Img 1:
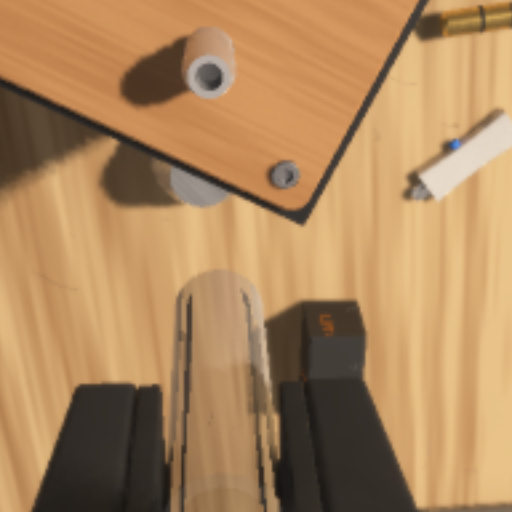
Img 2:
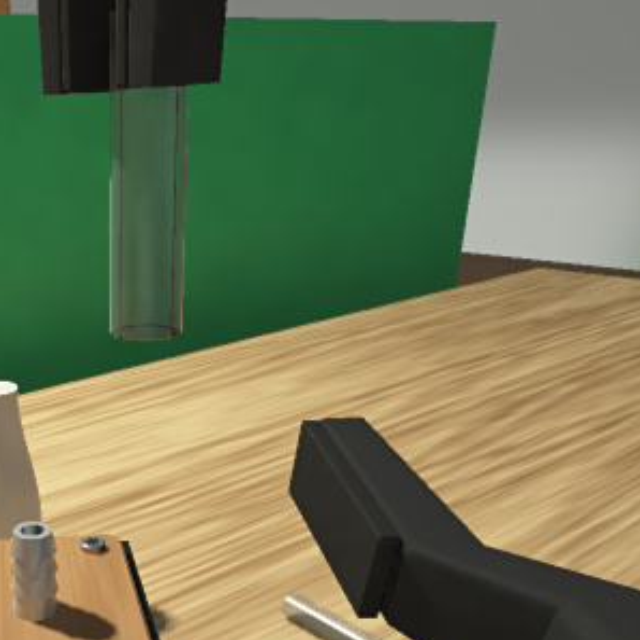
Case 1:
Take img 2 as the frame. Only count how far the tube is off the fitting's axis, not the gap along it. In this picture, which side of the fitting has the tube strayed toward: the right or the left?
It has strayed toward the right.

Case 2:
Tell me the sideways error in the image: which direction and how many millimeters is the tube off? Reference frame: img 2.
Right, 17 mm

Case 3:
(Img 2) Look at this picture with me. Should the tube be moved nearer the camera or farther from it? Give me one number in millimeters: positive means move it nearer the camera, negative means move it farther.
+12 mm

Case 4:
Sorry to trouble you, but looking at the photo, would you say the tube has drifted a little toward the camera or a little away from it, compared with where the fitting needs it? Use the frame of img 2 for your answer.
away
